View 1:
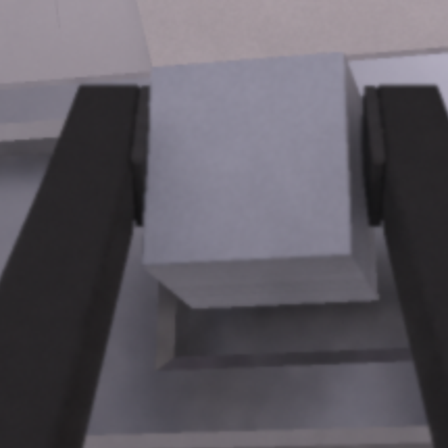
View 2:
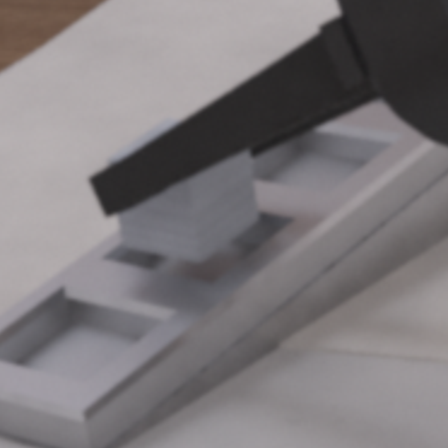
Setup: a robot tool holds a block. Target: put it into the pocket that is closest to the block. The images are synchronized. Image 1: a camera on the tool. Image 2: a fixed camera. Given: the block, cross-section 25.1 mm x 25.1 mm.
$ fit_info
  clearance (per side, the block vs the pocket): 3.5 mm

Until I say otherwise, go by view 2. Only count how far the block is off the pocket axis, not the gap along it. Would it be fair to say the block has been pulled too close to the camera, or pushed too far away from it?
pushed

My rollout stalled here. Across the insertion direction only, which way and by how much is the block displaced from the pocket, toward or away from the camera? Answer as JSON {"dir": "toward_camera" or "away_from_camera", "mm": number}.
{"dir": "away_from_camera", "mm": 1.2}

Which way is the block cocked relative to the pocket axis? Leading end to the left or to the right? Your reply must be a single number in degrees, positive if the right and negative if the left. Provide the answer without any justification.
-0.3

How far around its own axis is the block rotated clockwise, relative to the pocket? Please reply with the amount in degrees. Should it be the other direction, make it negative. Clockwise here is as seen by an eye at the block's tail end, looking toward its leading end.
0.0
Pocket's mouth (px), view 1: (286, 226)
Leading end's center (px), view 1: (283, 210)
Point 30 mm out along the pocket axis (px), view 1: (237, 160)
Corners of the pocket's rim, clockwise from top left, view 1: (178, 123), (394, 107), (409, 345), (170, 354)
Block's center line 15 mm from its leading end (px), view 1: (261, 178)
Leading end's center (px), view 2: (191, 233)
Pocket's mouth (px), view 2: (198, 238)
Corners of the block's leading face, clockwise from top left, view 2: (122, 246), (181, 204), (259, 219), (201, 263)
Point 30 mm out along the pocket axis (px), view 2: (180, 130)
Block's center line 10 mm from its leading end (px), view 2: (185, 197)
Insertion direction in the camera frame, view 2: [0.17, 0.83, 0.53]
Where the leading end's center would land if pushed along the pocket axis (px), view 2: (191, 237)
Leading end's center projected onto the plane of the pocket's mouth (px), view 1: (285, 212)

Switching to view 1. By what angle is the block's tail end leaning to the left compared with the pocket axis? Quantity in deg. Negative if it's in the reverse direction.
-0.4
